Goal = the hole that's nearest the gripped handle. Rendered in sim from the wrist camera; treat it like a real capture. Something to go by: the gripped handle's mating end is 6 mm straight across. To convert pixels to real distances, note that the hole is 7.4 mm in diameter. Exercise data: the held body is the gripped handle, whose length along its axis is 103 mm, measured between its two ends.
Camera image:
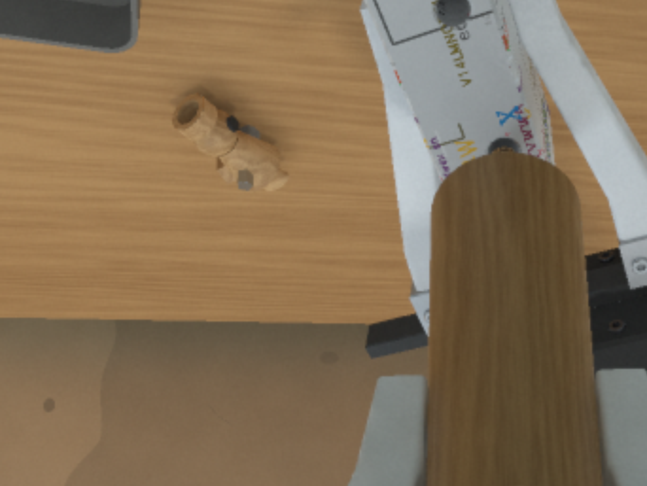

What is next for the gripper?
It's lined up and straight, so slide it straight in.

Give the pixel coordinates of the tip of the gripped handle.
(503, 156)

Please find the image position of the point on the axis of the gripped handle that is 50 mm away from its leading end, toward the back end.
(508, 301)

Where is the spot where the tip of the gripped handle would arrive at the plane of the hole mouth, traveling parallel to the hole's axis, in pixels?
(503, 153)

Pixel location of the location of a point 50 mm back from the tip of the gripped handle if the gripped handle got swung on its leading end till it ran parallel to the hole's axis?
(508, 300)
